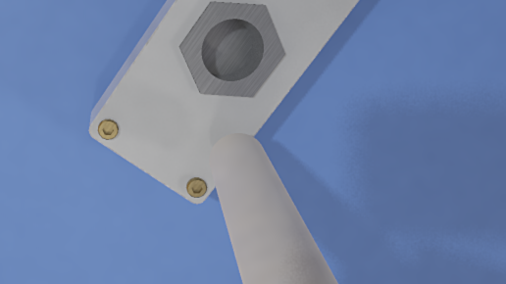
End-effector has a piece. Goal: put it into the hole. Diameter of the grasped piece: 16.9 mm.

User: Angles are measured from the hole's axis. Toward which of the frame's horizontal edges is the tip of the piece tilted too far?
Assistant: Toward the top edge

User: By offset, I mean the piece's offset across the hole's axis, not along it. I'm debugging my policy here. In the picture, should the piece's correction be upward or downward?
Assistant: Upward

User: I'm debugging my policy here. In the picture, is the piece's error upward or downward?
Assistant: Downward

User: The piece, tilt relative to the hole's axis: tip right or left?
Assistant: Right

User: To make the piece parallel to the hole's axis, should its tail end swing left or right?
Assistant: Right

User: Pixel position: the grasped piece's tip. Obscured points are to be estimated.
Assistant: [236, 159]

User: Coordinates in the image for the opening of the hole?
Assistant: [232, 50]

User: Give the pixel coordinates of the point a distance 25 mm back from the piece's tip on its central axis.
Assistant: [250, 192]

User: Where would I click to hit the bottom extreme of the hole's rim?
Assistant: [230, 81]

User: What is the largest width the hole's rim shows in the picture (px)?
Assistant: 64

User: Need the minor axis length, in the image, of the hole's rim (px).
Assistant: 60

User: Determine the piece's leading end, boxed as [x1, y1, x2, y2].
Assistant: [209, 133, 264, 183]

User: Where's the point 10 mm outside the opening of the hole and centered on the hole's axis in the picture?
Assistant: [239, 53]

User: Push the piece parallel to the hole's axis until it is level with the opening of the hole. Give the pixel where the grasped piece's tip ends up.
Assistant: [229, 150]
